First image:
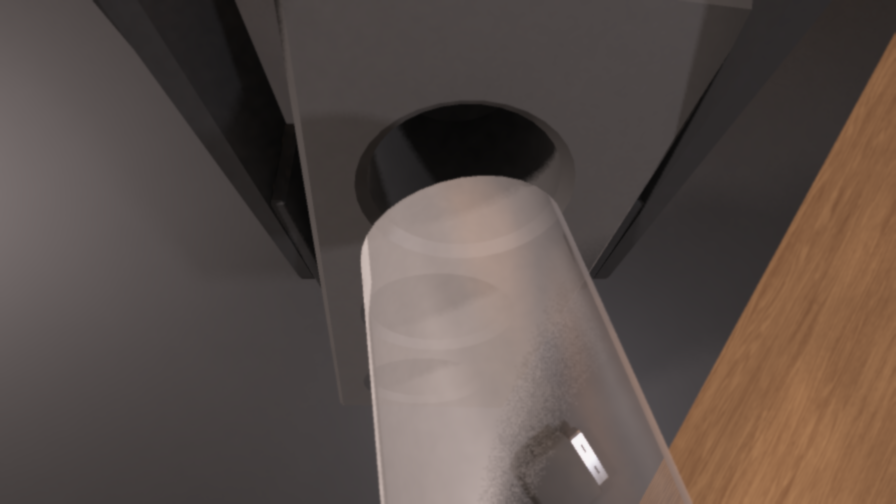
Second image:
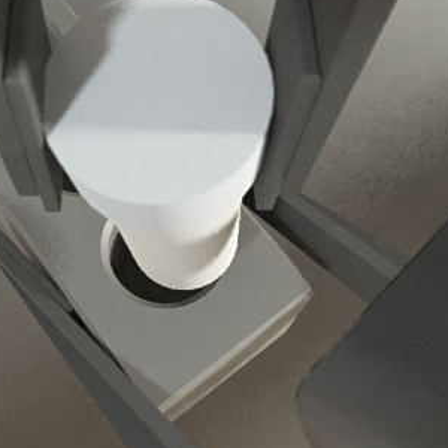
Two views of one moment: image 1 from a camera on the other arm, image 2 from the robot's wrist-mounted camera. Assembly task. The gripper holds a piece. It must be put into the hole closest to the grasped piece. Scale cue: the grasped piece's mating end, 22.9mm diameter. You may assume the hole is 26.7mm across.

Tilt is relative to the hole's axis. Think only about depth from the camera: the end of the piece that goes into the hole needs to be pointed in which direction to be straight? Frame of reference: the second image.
Toward the camera

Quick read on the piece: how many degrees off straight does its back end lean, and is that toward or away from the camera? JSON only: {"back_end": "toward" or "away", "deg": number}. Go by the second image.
{"back_end": "toward", "deg": 8}

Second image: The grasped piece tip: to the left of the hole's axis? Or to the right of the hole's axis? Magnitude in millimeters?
4.2 mm right

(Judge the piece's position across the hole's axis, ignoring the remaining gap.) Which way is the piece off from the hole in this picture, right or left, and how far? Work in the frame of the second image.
Right, 4.2 mm

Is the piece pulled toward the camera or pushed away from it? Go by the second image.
pulled

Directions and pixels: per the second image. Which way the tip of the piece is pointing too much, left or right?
It points too much to the right.
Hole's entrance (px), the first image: (464, 193)
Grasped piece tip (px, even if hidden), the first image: (462, 246)
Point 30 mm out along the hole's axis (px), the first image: (478, 412)
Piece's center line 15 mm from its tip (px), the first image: (493, 368)
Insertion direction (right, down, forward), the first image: [-0.02, -0.81, 0.59]
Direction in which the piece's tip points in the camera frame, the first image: [-0.17, -0.77, 0.61]
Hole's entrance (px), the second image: (164, 245)
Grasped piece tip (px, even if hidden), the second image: (183, 237)
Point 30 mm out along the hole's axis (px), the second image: (167, 193)
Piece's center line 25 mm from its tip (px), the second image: (177, 206)
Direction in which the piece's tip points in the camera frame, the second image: [0.10, 0.33, 0.94]
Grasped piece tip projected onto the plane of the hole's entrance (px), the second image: (181, 256)
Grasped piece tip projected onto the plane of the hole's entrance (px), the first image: (458, 168)

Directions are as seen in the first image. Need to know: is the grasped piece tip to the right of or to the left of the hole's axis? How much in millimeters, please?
0.6 mm left

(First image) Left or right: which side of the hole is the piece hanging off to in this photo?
left

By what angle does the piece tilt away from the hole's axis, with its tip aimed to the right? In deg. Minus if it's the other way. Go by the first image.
-9
